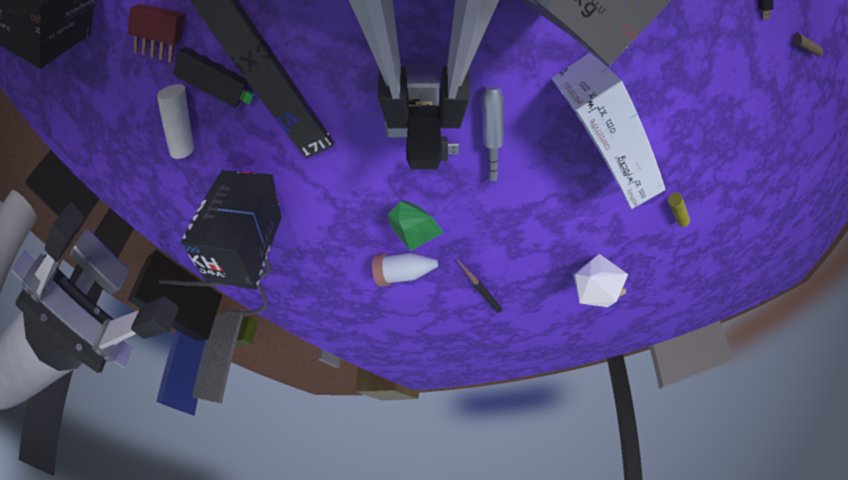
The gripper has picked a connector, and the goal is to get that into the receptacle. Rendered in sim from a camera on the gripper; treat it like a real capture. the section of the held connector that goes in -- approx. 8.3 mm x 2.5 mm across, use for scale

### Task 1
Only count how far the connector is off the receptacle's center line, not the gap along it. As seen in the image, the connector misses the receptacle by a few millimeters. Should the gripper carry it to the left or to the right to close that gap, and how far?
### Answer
To the left, 6 mm
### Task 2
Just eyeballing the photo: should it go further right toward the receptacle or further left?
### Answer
It should go further left.
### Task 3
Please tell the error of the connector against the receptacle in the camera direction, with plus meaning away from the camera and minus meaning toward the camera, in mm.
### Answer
-1 mm
